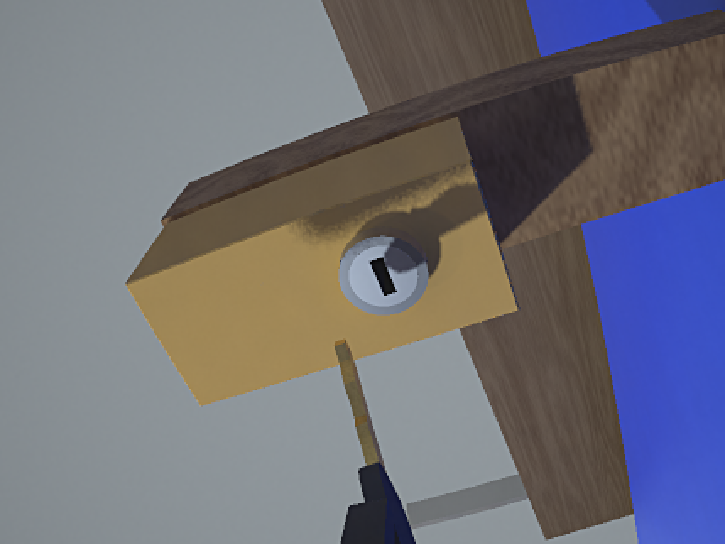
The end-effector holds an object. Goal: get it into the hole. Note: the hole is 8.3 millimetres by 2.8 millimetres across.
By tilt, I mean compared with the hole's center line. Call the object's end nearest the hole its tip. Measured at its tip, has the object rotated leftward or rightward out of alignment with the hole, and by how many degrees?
Leftward, 16°
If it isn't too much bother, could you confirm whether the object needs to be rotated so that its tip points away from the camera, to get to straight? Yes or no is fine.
Yes
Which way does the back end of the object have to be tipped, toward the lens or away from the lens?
Toward the lens
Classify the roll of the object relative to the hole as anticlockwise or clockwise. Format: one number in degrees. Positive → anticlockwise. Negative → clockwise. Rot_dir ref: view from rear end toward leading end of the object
-5
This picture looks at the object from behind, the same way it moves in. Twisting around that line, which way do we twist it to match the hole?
Counterclockwise.
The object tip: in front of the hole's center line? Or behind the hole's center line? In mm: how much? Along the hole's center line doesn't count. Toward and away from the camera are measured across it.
7.6 mm behind
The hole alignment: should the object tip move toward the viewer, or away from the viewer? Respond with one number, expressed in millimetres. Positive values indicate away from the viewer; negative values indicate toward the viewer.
-7.6
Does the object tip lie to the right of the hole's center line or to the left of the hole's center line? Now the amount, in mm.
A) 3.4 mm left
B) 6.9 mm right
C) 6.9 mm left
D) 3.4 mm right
C
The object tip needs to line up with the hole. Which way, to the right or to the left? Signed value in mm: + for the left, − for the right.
-6.9
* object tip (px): (341, 343)
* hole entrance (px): (383, 276)
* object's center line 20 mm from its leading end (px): (365, 430)
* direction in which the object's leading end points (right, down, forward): [-0.28, -0.69, 0.67]
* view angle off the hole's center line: 28 degrees
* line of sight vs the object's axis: 49 degrees
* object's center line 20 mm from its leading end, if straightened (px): (334, 412)
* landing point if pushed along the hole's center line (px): (346, 307)
